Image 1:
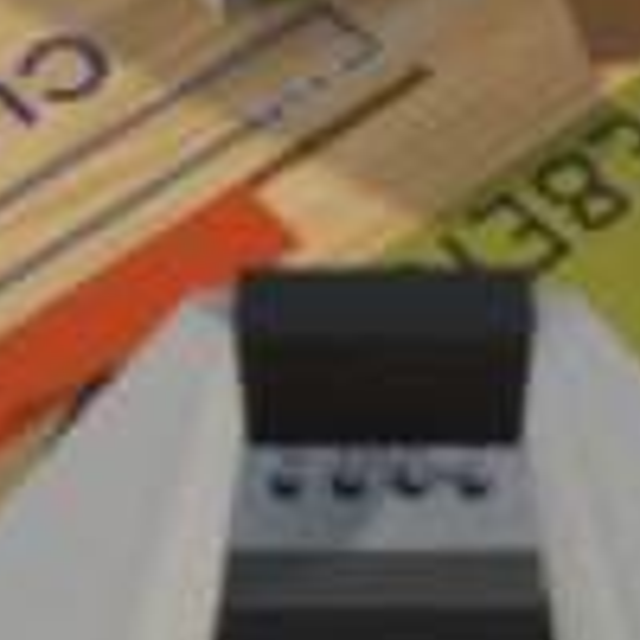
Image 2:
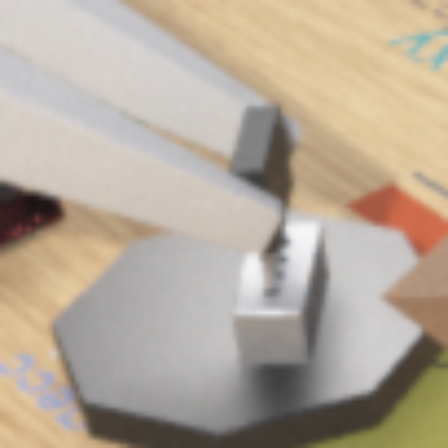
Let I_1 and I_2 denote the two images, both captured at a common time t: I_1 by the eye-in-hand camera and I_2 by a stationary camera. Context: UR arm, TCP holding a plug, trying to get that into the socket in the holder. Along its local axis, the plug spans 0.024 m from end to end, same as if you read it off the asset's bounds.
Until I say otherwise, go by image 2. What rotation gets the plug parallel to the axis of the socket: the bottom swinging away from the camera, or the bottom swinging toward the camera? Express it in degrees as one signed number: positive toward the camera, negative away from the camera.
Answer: 0.0

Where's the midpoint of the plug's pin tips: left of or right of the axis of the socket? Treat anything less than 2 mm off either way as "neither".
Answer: neither

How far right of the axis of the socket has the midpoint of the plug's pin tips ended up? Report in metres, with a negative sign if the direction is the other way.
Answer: 0.0000
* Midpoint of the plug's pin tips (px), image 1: (383,472)
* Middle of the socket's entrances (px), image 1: (380,482)
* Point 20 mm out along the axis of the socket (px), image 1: (379,345)
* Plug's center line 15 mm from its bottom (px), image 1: (383,371)
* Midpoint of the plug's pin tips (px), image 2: (276,261)
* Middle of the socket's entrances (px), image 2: (276,267)
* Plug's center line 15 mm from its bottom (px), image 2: (263,185)
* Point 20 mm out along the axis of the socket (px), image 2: (259,166)
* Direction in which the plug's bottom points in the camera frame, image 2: [0.08, 0.77, 0.63]
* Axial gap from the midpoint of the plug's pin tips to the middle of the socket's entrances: 0.0015 m
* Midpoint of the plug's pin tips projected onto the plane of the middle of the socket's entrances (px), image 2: (277,268)
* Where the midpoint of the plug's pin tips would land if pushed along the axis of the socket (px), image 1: (383,481)

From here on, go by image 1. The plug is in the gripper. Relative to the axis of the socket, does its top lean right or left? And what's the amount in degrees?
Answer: 0.0 deg
